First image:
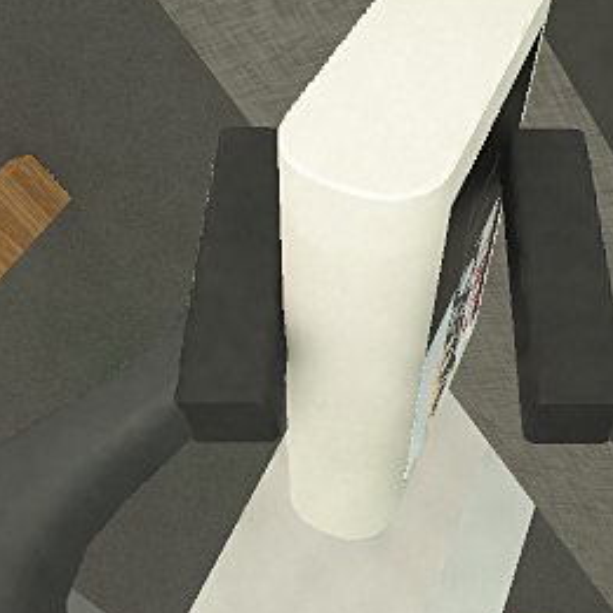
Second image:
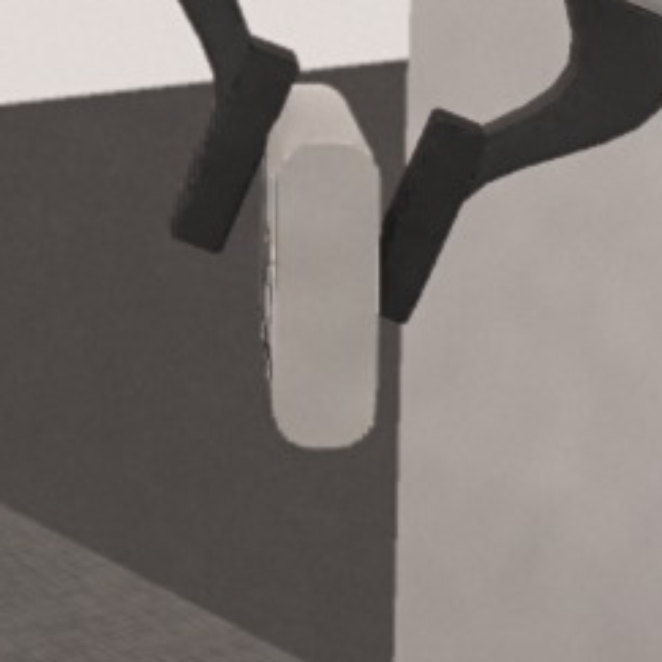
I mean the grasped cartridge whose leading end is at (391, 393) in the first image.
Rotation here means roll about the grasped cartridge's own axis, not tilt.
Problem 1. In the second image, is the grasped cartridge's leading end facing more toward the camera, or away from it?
Toward
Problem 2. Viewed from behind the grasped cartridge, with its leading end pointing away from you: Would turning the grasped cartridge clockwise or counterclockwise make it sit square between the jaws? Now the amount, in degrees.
Counterclockwise, 21.6°
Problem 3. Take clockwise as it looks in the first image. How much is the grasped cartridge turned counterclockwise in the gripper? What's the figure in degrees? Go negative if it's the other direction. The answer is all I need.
-21.6
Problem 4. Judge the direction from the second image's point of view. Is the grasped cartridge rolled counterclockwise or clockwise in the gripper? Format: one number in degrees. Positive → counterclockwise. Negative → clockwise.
21.6
